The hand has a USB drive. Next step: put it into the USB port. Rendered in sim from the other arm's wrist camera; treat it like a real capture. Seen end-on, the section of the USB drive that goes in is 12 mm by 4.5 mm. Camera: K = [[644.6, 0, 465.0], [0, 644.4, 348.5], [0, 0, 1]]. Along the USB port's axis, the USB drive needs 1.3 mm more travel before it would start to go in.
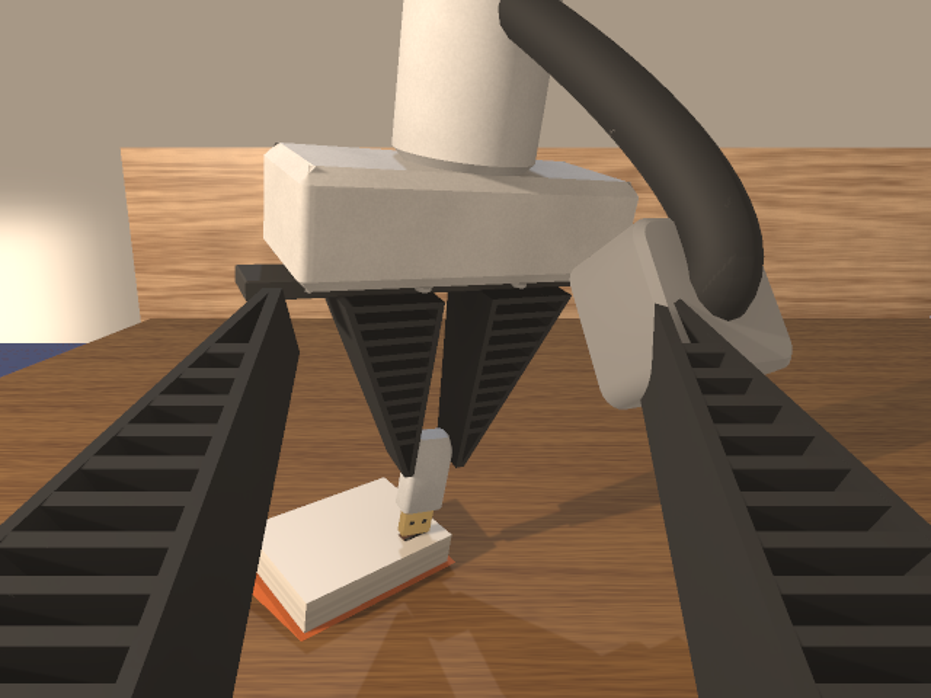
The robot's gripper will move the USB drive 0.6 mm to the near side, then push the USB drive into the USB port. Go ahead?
Not yet. That move goes the wrong way. Swing the USB drive's rear end 2.3 degrees to the near side, pivoting on its tip. Turn it 14.6 degrees counterclockwise, as seen from its rear end. Shift the USB drive 0.6 mm to the far side. Then slide it straight in.
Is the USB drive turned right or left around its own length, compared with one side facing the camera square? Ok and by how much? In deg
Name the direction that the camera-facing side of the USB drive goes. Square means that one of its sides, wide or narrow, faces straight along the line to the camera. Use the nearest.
30.6 degrees right
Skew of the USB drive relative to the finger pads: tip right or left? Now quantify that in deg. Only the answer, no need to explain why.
4.2 degrees left
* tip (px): (413, 530)
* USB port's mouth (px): (414, 532)
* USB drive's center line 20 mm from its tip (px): (421, 487)
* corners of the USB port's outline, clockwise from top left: (397, 534), (422, 523), (430, 530), (405, 541)
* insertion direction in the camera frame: [-0.15, 0.91, 0.38]
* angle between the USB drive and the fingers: 4.6 degrees
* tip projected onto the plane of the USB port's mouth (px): (413, 533)
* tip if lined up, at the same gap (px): (414, 529)
